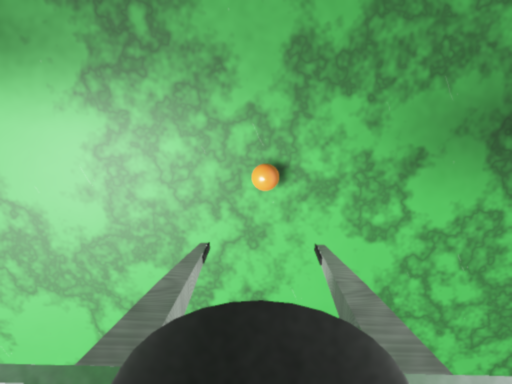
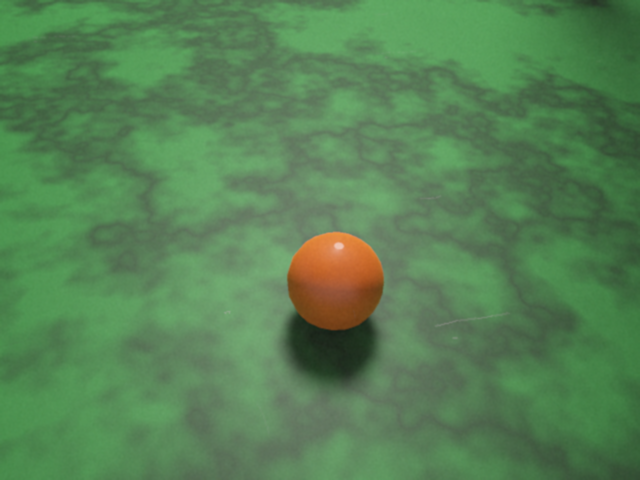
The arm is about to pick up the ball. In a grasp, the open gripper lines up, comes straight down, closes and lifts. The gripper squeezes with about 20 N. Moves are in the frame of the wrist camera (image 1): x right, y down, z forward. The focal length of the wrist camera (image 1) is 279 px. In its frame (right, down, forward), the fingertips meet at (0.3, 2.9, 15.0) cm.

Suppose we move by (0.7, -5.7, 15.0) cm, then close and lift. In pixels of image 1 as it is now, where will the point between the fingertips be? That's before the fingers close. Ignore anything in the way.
(265, 166)

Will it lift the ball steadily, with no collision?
No.

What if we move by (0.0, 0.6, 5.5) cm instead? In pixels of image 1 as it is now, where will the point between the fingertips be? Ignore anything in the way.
(260, 239)

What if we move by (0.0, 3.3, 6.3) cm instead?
(260, 273)

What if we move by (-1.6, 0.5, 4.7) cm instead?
(238, 240)

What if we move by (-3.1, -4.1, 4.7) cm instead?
(217, 175)
